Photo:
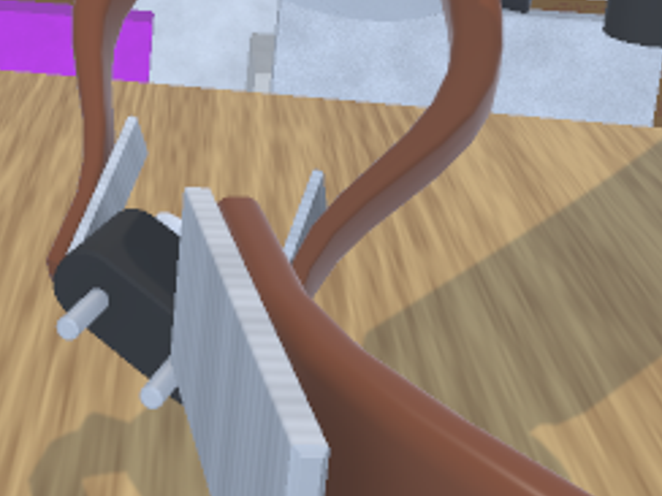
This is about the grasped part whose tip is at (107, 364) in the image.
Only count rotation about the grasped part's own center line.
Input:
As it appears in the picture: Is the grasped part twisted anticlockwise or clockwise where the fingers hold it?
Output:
Clockwise

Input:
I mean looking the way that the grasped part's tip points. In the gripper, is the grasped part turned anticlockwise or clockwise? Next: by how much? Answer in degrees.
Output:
22° anticlockwise

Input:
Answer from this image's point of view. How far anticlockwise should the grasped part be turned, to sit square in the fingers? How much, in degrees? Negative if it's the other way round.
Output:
22
